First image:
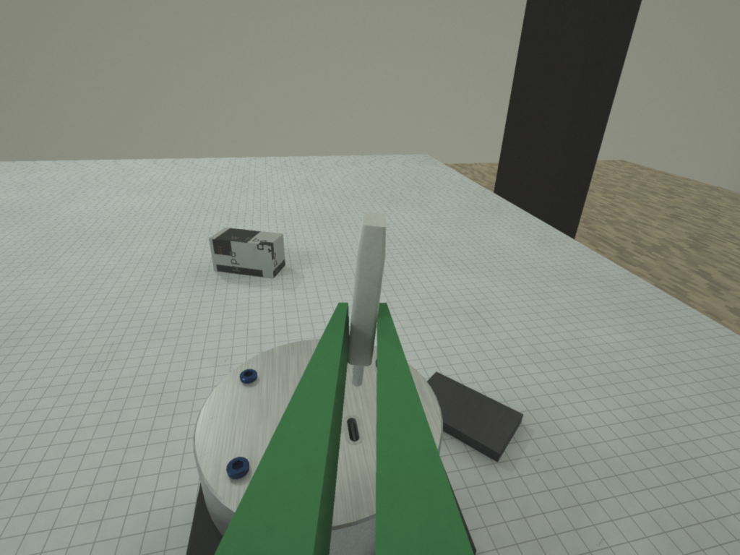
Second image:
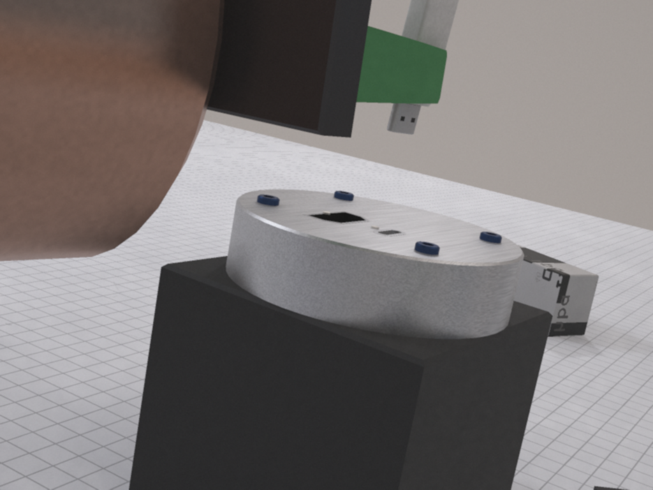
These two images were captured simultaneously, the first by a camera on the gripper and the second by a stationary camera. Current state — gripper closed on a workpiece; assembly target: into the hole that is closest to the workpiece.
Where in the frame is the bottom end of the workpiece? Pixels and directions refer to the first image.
[357, 375]

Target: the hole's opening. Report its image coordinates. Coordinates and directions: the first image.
[353, 429]

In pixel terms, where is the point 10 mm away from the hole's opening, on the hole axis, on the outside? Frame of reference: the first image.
[353, 403]

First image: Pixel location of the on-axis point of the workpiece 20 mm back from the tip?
[365, 306]

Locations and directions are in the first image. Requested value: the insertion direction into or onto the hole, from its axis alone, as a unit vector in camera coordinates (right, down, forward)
[-0.03, 0.88, 0.47]

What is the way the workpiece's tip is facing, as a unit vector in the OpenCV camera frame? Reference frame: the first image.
[-0.10, 0.89, 0.45]

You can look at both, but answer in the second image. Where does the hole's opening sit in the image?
[389, 232]

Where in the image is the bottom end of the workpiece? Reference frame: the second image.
[400, 132]

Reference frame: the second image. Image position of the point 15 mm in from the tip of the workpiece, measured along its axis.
[417, 67]

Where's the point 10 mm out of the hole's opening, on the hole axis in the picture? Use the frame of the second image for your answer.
[397, 191]

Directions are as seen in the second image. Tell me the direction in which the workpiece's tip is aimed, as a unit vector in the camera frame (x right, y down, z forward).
[-0.24, 0.94, 0.24]

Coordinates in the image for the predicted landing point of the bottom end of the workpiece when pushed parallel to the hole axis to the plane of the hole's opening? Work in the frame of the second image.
[380, 234]

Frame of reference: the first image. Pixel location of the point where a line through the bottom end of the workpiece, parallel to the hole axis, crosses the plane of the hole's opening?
[356, 443]

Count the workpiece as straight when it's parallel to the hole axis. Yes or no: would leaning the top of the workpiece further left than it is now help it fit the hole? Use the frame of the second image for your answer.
yes

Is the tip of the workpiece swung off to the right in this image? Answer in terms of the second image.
No.

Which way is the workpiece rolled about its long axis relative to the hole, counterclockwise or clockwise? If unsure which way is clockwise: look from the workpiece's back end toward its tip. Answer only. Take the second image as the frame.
Clockwise

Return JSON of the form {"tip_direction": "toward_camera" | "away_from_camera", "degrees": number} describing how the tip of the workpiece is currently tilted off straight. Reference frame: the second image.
{"tip_direction": "away_from_camera", "degrees": 1.7}

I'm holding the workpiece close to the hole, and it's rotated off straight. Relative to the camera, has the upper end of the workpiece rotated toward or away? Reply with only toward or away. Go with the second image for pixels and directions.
toward

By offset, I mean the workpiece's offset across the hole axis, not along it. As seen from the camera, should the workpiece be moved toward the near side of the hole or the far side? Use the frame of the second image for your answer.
far

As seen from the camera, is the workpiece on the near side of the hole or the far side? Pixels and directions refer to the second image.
near

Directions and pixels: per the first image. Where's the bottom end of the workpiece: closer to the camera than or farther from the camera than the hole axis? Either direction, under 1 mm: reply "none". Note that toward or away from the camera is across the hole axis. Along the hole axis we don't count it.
Closer

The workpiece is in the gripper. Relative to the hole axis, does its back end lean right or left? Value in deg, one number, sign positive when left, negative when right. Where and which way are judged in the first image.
-4.0

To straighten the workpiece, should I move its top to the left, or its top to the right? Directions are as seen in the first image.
Top to the left
